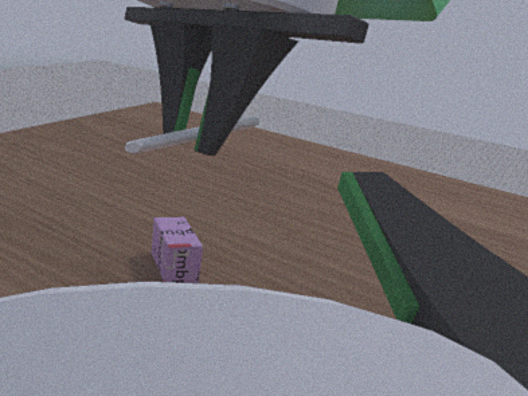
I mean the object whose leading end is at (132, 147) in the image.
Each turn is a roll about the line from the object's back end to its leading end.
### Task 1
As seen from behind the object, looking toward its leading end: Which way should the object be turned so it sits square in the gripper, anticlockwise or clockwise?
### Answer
anticlockwise

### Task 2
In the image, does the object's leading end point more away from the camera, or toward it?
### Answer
toward

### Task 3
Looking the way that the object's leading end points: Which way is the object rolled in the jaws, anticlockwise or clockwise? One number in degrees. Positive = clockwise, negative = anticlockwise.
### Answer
17.4

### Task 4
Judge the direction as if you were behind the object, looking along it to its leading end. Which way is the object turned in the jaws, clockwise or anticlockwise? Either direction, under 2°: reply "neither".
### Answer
clockwise
